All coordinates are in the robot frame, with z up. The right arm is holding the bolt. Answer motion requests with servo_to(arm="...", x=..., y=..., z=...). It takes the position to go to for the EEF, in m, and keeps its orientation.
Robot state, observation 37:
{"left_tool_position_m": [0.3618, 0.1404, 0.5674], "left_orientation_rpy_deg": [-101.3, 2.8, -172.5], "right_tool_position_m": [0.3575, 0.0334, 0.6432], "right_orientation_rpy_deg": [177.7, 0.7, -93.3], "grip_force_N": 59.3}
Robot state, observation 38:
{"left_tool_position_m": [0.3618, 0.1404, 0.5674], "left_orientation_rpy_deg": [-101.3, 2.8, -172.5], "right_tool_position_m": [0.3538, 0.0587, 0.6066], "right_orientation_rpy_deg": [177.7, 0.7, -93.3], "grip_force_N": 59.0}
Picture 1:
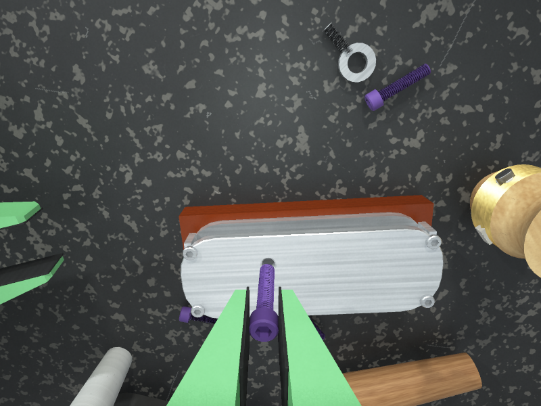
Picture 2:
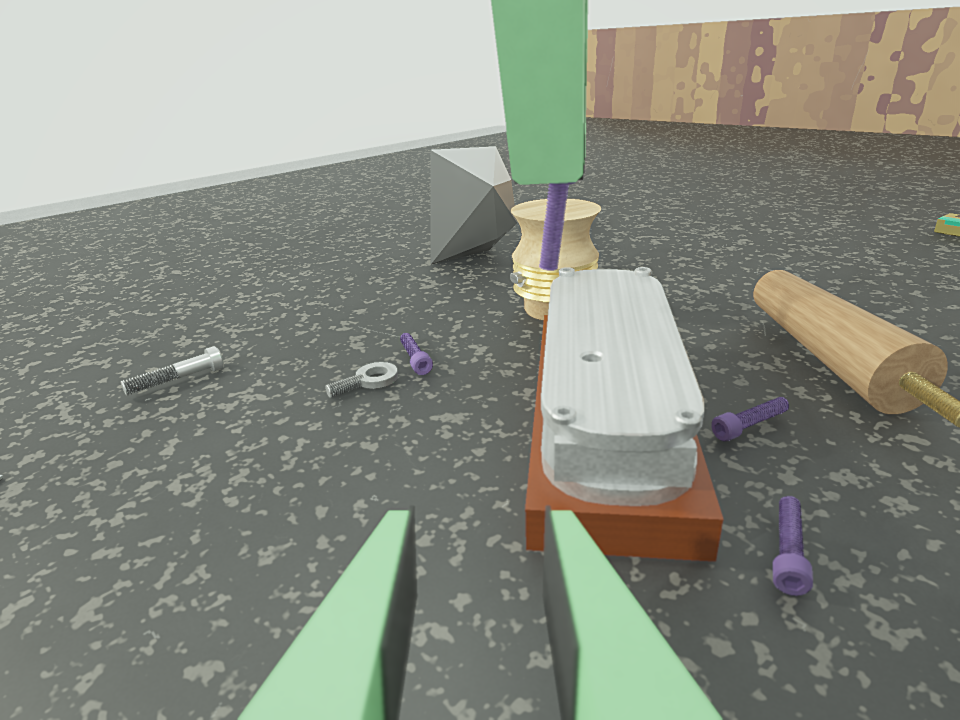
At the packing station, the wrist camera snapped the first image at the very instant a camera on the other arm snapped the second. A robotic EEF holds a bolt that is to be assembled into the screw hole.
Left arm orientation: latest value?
[-101.3, 2.8, -172.5]
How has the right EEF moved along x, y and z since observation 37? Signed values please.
[-0.0037, 0.0253, -0.0366]
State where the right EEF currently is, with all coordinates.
[0.3538, 0.0587, 0.6066]
